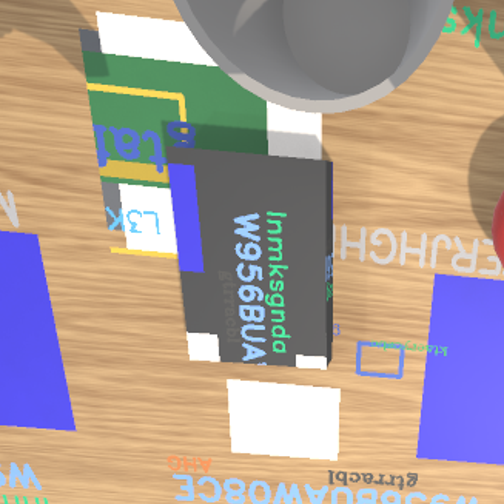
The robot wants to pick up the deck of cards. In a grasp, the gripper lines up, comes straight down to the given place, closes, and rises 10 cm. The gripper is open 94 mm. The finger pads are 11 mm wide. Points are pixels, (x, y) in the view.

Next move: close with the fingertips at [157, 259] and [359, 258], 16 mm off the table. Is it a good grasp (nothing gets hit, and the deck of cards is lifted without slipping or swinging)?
Yes.
